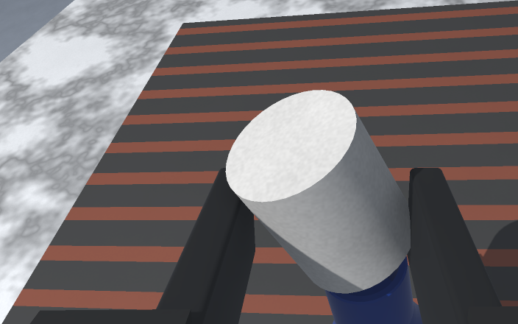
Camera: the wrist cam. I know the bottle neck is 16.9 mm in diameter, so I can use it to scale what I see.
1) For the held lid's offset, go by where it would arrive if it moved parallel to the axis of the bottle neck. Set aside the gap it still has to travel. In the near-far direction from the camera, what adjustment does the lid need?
Move it nearer the camera.
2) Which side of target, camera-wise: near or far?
Far.
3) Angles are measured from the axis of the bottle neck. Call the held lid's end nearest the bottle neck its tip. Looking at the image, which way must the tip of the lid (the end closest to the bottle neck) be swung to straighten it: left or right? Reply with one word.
left
